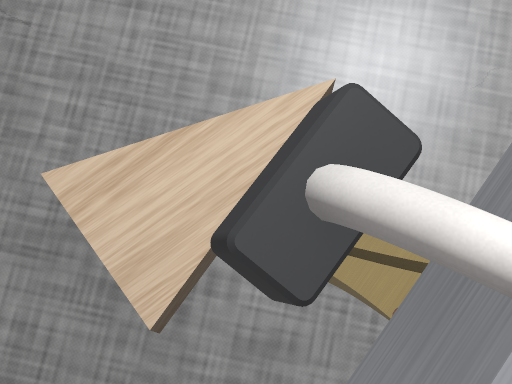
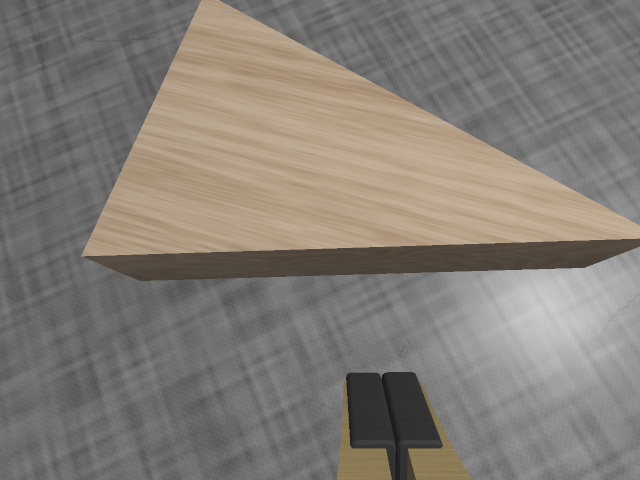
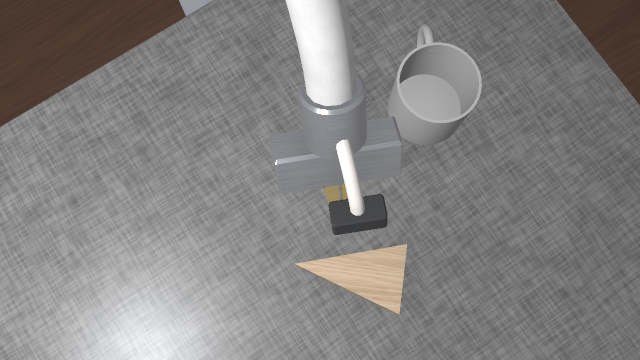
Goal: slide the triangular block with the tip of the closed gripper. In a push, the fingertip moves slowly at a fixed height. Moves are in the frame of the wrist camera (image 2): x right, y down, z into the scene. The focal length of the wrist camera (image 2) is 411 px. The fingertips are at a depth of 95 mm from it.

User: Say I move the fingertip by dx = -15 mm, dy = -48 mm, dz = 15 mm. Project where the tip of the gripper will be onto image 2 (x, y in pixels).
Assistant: [315, 205]

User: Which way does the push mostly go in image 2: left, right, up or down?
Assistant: up

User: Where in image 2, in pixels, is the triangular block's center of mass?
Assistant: [307, 175]

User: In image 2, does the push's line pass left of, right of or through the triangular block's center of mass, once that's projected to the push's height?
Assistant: Through it

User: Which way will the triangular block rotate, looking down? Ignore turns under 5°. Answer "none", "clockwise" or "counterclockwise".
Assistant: none

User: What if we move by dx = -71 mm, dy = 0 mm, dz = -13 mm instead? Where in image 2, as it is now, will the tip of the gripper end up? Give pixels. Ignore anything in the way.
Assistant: [36, 435]
